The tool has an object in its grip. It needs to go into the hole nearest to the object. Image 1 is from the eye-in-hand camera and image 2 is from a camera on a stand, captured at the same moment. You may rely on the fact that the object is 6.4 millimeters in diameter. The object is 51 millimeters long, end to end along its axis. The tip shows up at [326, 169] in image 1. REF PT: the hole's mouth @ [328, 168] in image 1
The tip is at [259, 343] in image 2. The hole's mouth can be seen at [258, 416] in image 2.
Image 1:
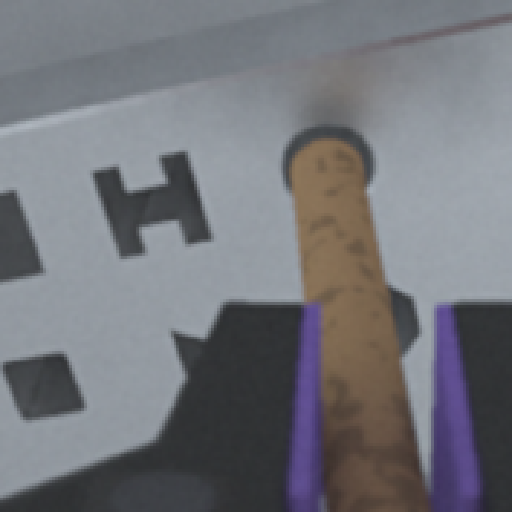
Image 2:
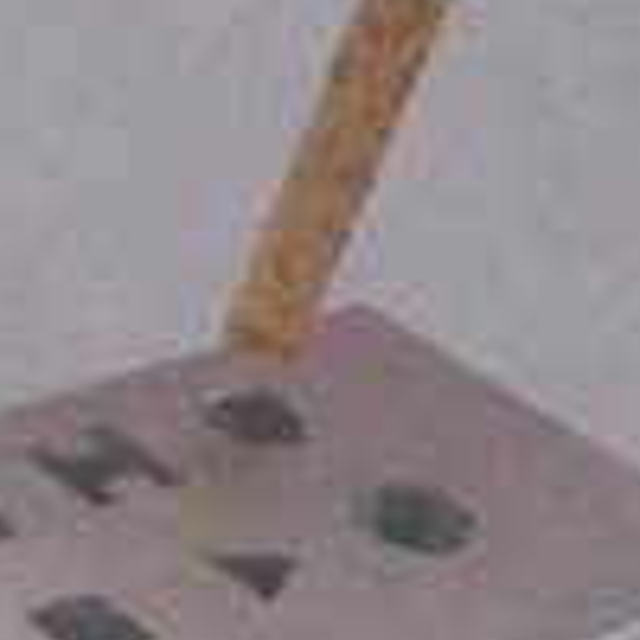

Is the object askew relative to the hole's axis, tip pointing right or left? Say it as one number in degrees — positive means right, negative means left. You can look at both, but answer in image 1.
-5

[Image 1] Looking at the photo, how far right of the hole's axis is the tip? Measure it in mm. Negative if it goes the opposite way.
-0.1

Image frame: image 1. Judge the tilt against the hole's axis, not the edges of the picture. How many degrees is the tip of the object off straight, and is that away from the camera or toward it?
6°, toward the camera

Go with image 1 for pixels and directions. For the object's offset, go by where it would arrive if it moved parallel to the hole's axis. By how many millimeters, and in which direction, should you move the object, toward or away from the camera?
2.2 mm away from the camera

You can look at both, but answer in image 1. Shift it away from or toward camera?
Away
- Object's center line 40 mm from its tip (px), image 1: [371, 466]
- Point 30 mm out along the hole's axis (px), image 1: [320, 324]
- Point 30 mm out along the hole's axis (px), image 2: [347, 74]
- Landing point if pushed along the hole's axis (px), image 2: [244, 403]
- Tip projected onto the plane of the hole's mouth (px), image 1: [327, 146]
